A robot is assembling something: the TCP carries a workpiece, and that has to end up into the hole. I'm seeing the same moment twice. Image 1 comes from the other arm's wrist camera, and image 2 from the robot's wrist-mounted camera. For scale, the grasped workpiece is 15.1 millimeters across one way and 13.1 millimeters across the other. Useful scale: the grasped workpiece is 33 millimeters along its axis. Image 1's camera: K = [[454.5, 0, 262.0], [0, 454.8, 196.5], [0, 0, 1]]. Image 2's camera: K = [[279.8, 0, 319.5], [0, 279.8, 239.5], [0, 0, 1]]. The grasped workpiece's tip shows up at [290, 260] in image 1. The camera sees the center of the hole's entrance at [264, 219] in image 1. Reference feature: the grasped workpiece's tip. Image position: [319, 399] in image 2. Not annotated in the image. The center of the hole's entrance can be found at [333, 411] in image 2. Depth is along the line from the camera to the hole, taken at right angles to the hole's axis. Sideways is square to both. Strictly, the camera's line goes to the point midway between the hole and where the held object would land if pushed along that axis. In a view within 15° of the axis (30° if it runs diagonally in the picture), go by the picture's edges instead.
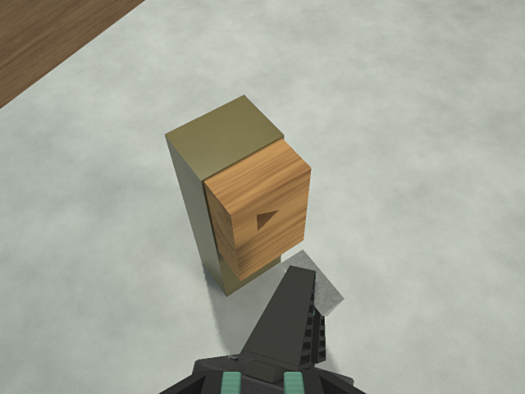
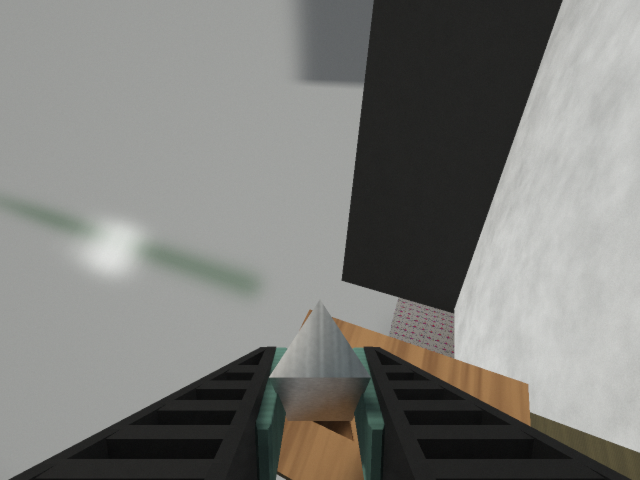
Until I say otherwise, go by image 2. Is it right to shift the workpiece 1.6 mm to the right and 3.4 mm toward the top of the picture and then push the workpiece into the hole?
Not yet. Swing the workpiece's rear end 5° to the left, pivoting on its leading end. Twist it 23° clockwise, as seen from its rear end. Then make that move, and guide it straight in.
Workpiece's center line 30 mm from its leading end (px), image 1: [327, 305]
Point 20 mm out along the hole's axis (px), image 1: [286, 244]
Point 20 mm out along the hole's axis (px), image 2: [328, 394]
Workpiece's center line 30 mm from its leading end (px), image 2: [319, 354]
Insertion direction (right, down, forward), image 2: [0.09, 0.68, 0.73]
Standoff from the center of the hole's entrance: 28.5 mm
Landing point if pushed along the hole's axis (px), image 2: [328, 423]
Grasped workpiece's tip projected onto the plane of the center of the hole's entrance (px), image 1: [259, 222]
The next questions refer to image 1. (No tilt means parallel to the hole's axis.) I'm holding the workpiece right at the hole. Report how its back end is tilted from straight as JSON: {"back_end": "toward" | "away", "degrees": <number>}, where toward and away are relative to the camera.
{"back_end": "away", "degrees": 5}
